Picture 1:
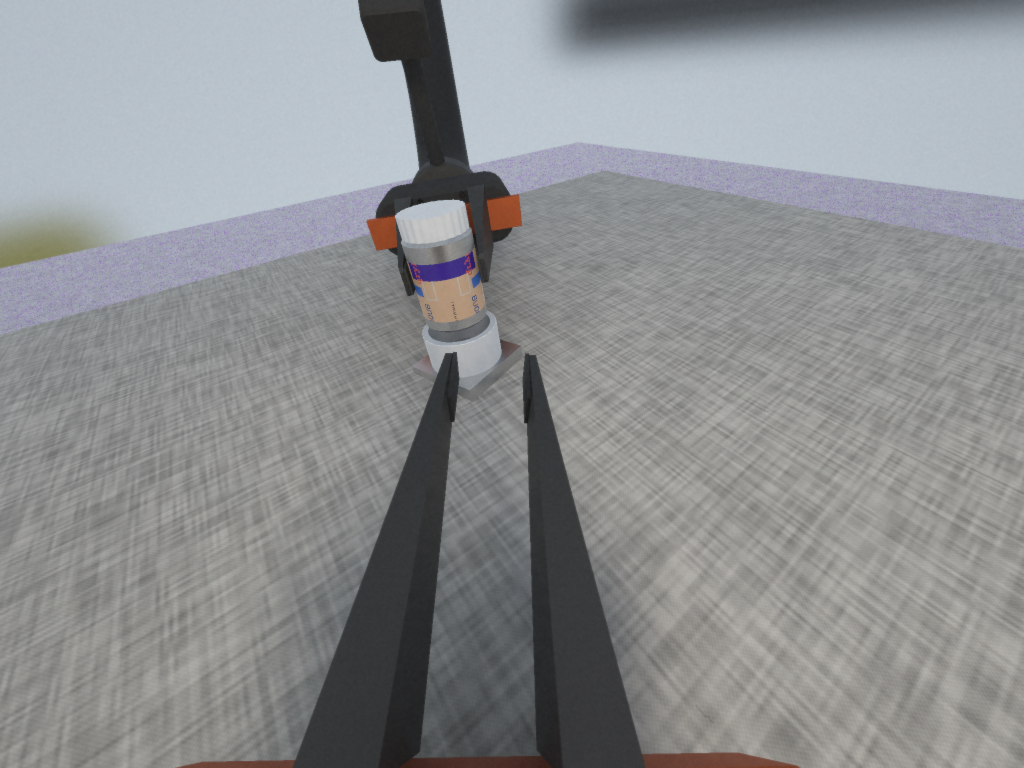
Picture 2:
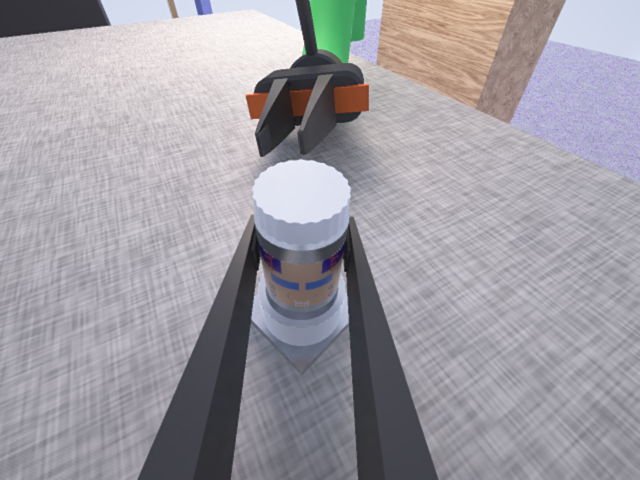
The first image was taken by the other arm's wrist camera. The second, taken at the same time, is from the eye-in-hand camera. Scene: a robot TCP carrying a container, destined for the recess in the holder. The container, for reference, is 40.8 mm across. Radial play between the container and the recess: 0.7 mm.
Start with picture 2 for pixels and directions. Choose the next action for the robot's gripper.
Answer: It's lined up and straight, so push it straight in.
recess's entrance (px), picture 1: [459, 325]
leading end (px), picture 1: [456, 317]
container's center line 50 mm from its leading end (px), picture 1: [437, 241]
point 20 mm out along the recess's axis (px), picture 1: [452, 297]
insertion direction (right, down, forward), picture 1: [0.12, 0.77, 0.62]
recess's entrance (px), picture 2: [302, 286]
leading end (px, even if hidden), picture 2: [302, 281]
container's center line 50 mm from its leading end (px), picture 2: [302, 218]
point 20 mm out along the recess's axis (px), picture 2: [301, 266]
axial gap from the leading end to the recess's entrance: 5.7 mm
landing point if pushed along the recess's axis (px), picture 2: [302, 286]
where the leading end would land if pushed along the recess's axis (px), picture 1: [458, 325]
